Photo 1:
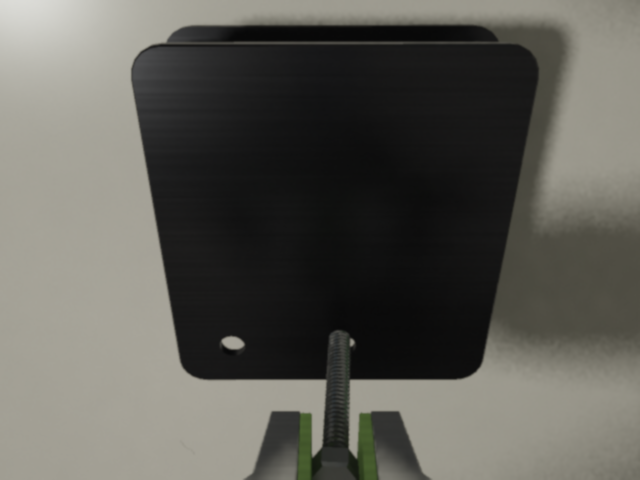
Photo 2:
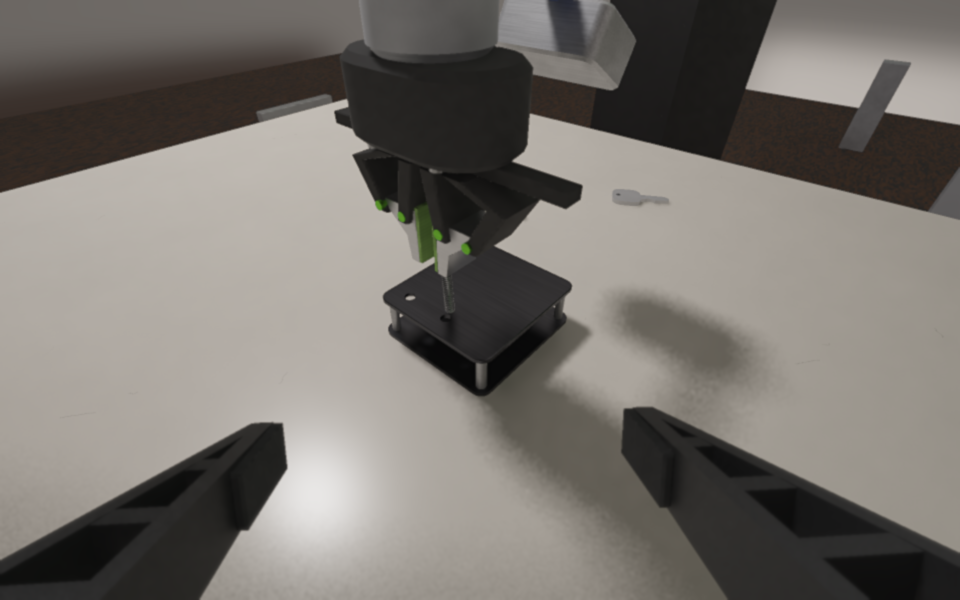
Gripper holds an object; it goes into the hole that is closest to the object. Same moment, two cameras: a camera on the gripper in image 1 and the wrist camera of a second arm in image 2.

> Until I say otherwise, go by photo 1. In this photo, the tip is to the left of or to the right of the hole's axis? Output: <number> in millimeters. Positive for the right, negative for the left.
-0.7
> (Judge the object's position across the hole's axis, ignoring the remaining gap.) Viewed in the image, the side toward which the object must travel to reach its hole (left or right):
Right
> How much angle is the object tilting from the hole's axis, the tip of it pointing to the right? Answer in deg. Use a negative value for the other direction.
3.3
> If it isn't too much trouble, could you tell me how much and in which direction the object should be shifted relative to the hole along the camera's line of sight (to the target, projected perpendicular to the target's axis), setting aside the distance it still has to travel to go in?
4.2 mm away from the camera
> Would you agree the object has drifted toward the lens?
Yes
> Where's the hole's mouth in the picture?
(343, 346)
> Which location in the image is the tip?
(339, 338)
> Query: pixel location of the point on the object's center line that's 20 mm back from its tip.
(337, 404)
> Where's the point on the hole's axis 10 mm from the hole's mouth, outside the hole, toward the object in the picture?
(344, 376)
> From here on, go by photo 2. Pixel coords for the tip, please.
(450, 310)
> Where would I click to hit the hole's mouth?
(445, 318)
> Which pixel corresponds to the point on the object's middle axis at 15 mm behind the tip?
(447, 286)
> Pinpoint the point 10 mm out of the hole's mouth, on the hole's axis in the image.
(444, 302)
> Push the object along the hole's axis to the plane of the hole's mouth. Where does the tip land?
(450, 313)
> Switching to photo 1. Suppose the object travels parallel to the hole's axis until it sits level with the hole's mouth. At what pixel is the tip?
(339, 332)
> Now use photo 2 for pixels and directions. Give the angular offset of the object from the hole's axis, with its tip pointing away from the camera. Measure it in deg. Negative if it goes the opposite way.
-2.5
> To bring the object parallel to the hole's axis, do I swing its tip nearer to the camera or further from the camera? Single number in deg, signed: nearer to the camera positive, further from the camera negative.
-2.5
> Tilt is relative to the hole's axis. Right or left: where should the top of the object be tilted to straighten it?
right
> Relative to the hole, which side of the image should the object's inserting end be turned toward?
Left
